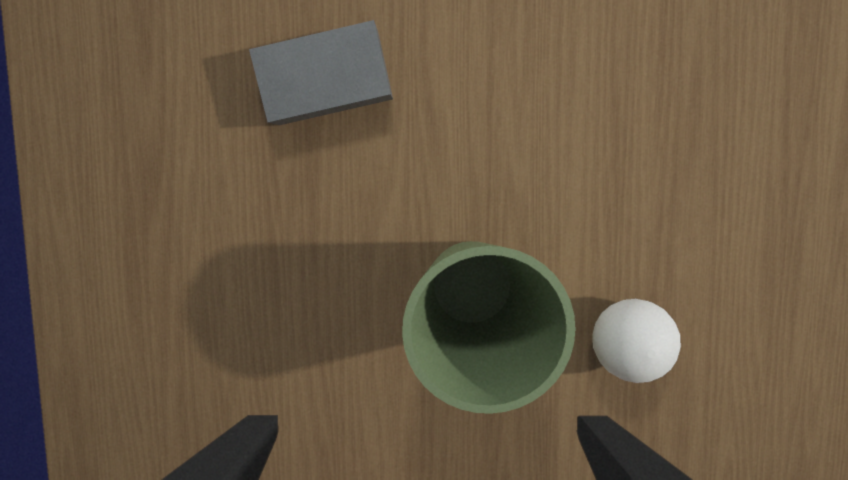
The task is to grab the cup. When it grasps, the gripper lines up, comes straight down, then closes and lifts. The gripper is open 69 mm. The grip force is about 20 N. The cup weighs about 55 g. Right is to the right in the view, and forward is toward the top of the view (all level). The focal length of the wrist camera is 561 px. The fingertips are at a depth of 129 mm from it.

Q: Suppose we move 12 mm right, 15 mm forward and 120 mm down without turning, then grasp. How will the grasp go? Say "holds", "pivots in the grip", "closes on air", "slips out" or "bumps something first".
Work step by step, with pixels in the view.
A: Open fingertips: (375, 265) and (532, 265)
Their height above the table: 64 mm
Way in: a finger hits the cup at (555, 274).
Answer: bumps something first
